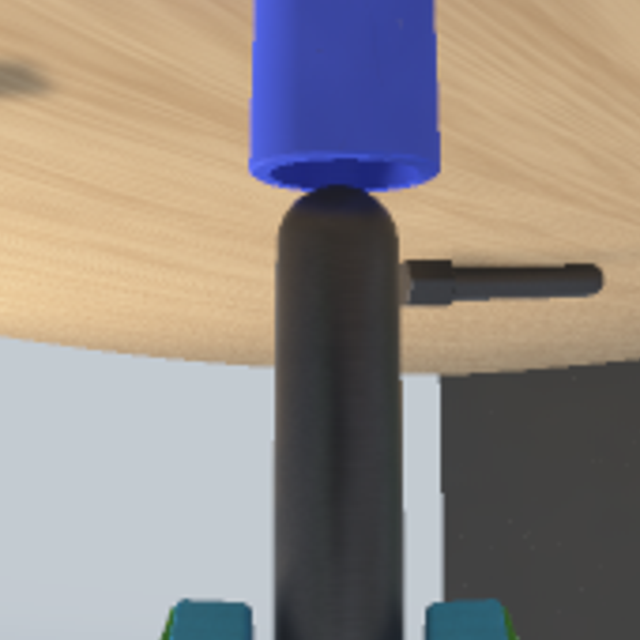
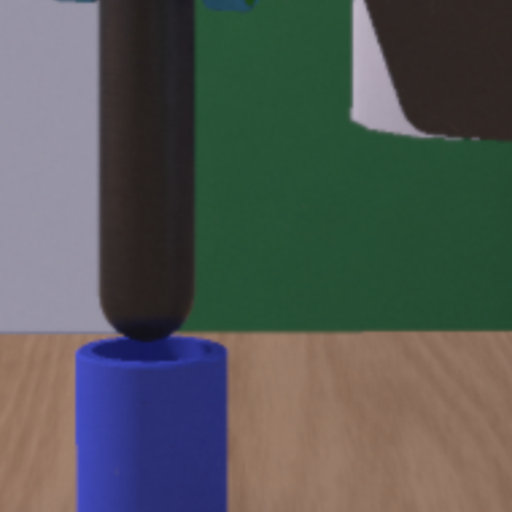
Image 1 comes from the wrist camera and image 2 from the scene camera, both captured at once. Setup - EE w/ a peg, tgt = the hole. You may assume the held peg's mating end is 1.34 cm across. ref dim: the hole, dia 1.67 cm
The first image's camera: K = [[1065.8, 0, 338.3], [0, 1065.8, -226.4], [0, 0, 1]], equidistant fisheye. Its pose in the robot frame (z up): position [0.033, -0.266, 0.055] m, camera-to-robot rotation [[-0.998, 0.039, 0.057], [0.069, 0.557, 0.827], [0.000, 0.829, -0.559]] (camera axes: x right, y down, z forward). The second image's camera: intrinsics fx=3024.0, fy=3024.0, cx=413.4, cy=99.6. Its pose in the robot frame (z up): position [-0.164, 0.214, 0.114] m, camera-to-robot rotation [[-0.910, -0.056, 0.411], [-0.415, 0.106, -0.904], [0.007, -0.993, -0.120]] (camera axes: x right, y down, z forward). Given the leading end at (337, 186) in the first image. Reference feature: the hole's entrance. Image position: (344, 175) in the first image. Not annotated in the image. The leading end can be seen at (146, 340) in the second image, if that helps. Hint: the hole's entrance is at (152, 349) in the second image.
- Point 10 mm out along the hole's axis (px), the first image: (345, 263)
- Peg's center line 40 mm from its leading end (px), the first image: (338, 544)
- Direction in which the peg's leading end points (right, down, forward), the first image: [0.00, -0.83, 0.56]
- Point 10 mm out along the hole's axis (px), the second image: (151, 278)
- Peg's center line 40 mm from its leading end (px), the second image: (146, 54)
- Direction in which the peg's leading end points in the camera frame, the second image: [-0.01, 0.99, 0.12]
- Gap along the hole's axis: 1.3 mm
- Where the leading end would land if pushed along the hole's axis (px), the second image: (146, 349)
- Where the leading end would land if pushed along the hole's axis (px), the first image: (337, 175)
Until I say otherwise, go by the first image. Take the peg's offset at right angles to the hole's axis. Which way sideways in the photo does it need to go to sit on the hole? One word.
right
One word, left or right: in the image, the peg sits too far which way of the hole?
left
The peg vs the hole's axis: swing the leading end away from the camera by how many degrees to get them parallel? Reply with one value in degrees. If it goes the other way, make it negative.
0
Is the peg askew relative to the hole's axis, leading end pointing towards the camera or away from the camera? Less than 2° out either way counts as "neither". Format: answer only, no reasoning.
neither
